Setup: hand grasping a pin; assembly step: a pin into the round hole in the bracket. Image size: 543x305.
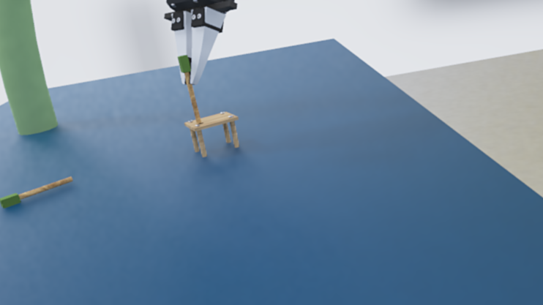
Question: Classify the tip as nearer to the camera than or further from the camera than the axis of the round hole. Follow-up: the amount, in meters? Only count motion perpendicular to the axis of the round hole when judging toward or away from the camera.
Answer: Can't tell exactly from this view: somewhere between 0.008 m nearer and 0.011 m further. A closer look or another angle would help.
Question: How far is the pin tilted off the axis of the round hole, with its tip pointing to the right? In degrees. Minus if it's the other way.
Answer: 1
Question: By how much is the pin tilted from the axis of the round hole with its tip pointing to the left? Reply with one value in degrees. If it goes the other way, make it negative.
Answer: -1
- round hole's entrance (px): [201, 123]
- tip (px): [199, 122]
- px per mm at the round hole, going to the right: 1.0
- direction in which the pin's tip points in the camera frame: [0.19, 0.93, 0.33]
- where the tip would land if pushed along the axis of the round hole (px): [199, 123]
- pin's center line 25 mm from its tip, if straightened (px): [193, 98]
